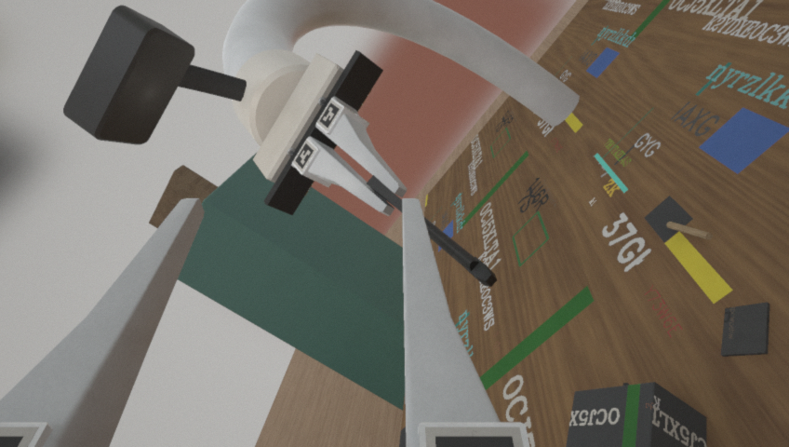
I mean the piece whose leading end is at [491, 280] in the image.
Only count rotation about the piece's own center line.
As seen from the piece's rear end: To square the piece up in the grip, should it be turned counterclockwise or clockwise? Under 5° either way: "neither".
clockwise

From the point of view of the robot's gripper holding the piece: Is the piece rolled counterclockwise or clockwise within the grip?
counterclockwise
